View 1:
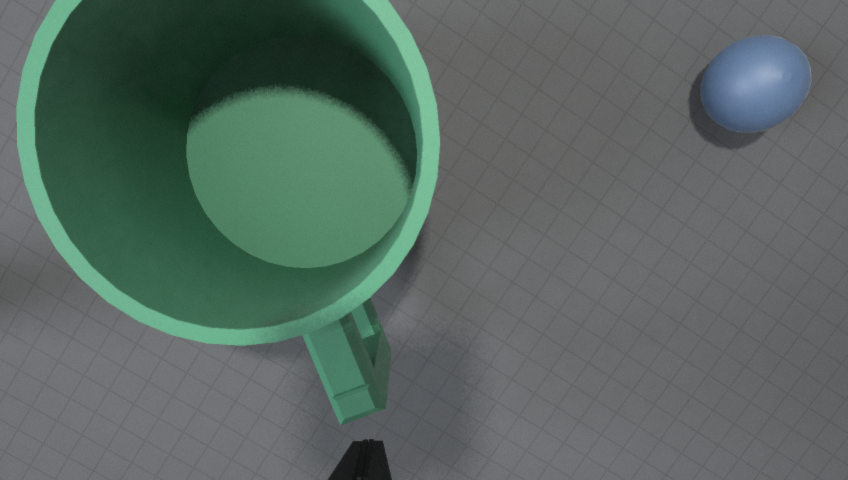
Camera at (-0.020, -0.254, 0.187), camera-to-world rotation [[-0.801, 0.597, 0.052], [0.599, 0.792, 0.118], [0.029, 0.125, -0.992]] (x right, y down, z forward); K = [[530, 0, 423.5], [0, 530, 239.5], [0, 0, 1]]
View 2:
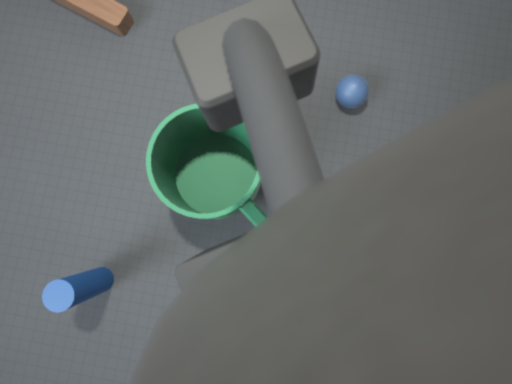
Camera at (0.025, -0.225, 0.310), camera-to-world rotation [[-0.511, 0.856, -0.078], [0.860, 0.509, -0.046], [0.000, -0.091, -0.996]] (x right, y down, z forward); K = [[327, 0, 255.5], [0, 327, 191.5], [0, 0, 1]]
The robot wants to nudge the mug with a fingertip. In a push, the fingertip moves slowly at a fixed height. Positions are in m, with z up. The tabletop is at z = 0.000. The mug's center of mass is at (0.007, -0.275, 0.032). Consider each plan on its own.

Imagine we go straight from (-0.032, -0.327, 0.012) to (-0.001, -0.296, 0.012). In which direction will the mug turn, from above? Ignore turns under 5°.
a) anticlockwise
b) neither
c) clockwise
a

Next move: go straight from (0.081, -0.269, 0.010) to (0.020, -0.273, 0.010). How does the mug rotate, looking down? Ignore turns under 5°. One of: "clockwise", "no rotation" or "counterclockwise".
no rotation

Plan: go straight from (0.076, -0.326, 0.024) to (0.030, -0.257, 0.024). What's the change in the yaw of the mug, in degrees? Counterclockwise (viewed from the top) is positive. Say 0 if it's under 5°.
27

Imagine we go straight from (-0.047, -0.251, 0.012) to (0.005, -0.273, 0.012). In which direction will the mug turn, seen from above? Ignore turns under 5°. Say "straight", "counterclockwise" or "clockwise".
straight
